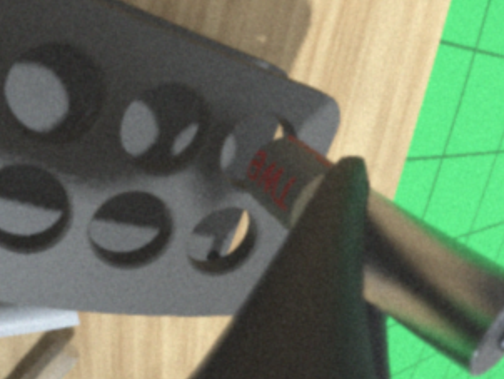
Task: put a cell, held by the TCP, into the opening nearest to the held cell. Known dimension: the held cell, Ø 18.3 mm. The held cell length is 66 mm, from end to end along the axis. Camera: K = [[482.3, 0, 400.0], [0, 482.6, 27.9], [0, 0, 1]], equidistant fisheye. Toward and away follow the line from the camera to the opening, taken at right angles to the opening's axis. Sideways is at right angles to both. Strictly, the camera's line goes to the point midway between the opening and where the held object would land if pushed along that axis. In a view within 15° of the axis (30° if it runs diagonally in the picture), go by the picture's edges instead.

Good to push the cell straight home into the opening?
Yes. It's lined up and straight, so guide it straight in.
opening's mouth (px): (260, 154)
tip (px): (279, 170)
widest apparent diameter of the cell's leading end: 75 px
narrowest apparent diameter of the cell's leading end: 57 px
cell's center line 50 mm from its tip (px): (438, 288)
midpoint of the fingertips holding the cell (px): (364, 216)
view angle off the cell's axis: 43°
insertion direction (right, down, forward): [-0.70, -0.22, 0.67]
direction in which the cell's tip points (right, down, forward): [-0.70, -0.22, 0.68]
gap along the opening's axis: 9 mm
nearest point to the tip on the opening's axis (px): (279, 170)
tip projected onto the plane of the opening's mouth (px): (259, 154)
